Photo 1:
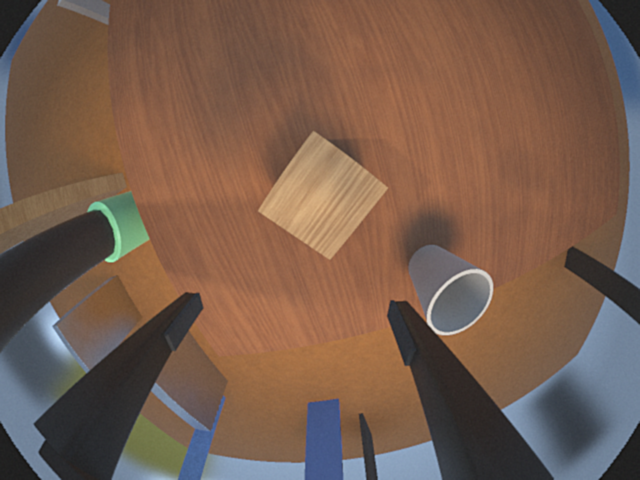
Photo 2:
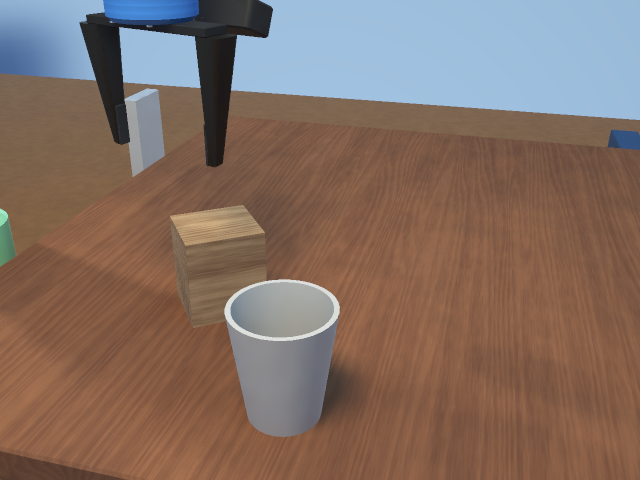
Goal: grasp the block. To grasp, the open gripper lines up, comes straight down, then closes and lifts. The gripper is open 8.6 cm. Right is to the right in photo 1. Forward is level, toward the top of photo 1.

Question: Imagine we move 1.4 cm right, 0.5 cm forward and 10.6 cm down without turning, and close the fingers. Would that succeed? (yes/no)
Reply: no

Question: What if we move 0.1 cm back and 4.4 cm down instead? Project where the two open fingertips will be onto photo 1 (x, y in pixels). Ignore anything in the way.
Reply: (232, 262) and (369, 265)

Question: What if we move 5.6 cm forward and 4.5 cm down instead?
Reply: (222, 170) and (376, 170)
